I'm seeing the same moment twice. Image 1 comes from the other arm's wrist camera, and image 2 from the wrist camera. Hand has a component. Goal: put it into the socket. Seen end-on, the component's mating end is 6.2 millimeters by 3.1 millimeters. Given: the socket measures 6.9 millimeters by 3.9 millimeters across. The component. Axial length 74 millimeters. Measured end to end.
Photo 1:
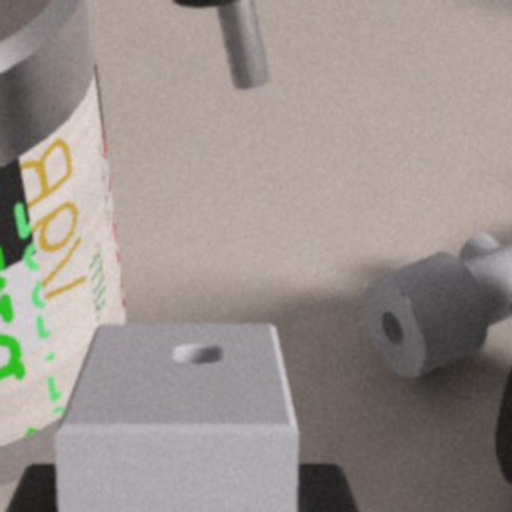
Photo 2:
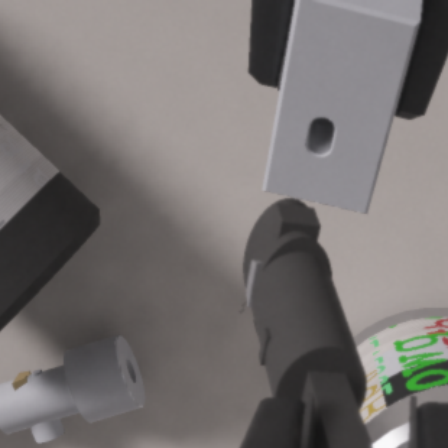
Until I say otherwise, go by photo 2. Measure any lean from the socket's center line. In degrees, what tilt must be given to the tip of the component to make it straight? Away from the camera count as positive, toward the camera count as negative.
-14°

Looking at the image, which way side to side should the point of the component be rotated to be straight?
Right

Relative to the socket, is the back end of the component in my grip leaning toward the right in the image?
Yes

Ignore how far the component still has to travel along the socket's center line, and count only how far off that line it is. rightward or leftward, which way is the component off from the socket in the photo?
leftward

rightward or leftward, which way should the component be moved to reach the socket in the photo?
rightward
